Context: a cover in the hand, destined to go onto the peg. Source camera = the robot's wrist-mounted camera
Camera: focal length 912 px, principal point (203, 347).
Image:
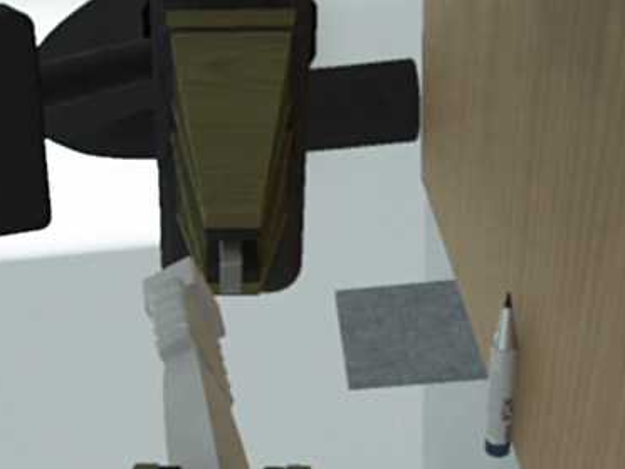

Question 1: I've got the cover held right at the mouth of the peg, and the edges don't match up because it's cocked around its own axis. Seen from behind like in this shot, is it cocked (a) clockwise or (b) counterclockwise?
b
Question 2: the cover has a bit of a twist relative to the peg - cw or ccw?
ccw
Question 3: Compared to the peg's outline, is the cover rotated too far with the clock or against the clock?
against
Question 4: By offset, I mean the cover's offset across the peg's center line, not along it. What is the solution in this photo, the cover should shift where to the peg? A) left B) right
B
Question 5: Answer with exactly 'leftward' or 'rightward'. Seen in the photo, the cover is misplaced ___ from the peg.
leftward
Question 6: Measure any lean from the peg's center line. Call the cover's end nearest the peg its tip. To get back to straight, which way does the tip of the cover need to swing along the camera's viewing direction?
Away from the camera
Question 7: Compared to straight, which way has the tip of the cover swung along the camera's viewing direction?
Toward the camera
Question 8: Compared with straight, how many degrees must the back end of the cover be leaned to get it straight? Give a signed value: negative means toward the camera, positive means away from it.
-3°
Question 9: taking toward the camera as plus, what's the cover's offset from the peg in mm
-2 mm
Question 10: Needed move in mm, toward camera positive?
2 mm
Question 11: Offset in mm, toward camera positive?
-2 mm
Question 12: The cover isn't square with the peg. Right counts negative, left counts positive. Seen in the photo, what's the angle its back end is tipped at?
-7°
